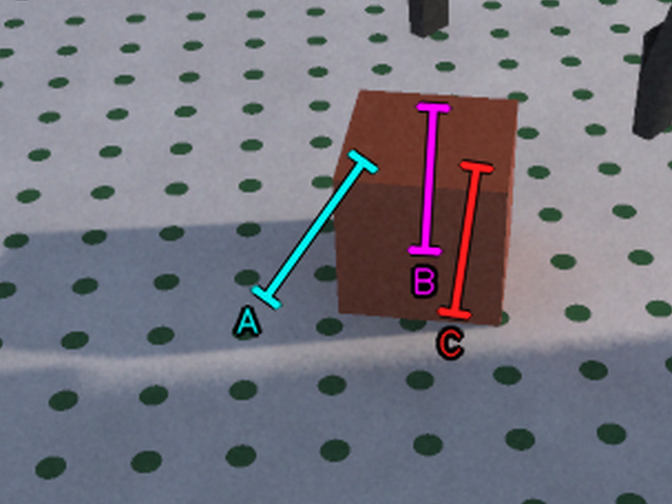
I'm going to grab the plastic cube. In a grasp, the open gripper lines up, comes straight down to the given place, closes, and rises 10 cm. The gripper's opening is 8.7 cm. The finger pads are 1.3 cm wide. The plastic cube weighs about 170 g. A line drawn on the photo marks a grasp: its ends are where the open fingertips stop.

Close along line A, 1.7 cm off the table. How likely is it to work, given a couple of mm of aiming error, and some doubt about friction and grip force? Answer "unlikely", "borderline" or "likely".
unlikely
